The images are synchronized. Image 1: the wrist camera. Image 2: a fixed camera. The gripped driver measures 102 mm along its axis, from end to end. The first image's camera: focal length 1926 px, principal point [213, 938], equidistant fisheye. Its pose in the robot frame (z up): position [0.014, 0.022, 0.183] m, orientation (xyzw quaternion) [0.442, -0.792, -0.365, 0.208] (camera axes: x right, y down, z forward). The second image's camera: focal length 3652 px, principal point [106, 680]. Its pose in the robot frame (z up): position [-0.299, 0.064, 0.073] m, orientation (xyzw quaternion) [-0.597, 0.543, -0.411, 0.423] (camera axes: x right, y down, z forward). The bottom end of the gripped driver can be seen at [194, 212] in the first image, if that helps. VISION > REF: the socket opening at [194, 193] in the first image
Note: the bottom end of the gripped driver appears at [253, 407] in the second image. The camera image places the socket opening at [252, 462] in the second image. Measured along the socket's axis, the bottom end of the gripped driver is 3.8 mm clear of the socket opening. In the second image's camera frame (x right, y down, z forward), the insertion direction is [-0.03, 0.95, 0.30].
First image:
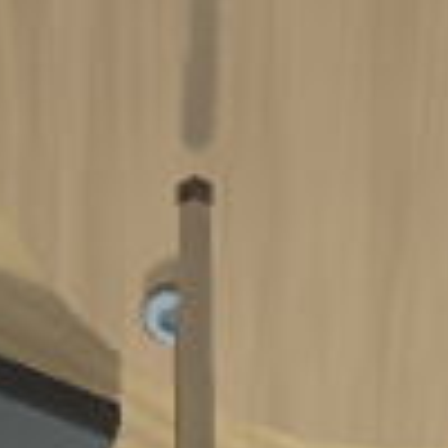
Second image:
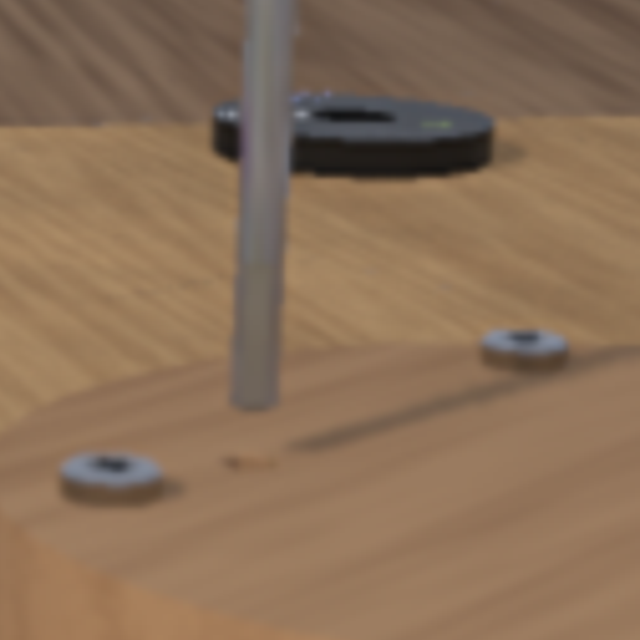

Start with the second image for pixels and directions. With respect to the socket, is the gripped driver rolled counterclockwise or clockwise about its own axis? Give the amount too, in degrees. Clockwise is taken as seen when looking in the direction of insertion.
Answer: Hard to tell from this view: probably between 15 degrees clockwise and 20 degrees counterclockwise. I'd look again from closer, or from another side.
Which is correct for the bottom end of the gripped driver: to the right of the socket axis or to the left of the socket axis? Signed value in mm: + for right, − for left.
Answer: 0.0
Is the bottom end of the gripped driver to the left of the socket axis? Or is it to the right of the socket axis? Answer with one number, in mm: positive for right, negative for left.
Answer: 0.0
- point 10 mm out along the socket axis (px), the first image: [194, 242]
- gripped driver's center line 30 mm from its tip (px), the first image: [194, 380]
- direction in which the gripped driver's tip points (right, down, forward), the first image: [-0.01, -0.76, 0.65]
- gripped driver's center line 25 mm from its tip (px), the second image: [270, 30]
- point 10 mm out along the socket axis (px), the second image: [258, 315]
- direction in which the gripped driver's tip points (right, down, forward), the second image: [-0.03, 0.95, 0.30]
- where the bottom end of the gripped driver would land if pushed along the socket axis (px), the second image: [251, 462]
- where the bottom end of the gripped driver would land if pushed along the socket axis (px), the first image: [194, 194]
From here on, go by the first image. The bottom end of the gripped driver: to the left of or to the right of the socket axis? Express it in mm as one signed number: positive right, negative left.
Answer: 0.0
